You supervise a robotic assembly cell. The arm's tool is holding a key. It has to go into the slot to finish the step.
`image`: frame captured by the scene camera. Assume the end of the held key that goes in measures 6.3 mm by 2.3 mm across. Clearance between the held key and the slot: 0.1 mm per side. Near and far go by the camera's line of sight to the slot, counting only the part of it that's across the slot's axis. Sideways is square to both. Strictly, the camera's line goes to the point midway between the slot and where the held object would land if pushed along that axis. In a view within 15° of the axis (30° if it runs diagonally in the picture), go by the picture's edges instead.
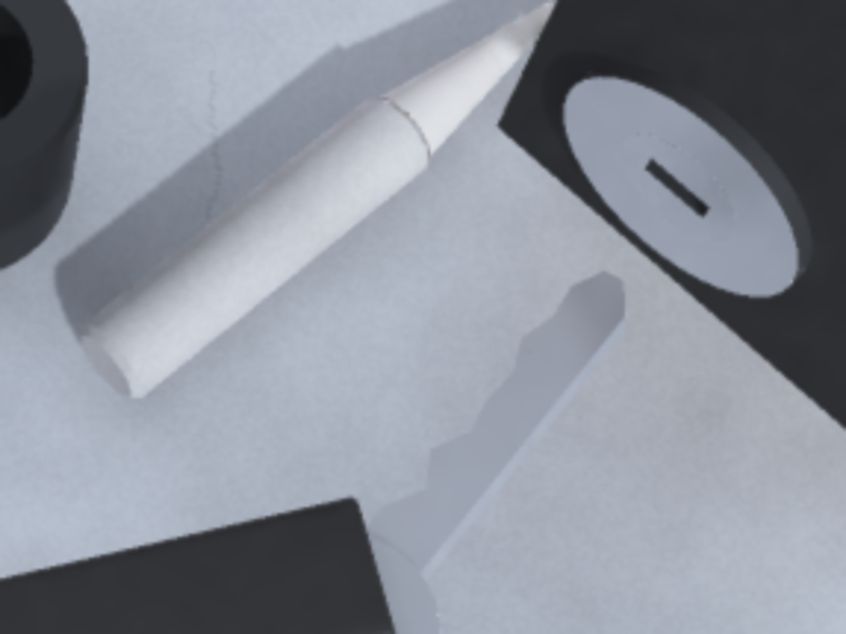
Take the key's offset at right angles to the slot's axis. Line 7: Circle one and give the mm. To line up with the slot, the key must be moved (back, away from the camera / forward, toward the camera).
Forward, toward the camera, 9.3 mm
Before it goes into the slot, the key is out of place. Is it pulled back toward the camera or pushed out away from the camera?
Pushed out
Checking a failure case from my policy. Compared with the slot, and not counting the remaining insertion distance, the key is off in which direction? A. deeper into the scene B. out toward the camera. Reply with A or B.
A
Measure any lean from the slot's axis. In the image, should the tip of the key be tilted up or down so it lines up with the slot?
down
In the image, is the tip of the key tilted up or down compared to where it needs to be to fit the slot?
up
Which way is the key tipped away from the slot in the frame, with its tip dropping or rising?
rising
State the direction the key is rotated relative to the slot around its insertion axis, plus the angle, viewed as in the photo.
counterclockwise, 19°
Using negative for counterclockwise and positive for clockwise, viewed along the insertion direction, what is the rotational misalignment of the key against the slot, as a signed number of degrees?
-19°
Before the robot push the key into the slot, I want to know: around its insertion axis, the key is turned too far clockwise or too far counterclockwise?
Too far counterclockwise
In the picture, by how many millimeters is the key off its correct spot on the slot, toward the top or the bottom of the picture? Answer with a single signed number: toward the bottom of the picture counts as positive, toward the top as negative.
+2.0 mm
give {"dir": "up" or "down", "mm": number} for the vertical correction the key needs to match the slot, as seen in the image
{"dir": "up", "mm": 2.0}
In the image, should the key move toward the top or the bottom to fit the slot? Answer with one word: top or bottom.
top
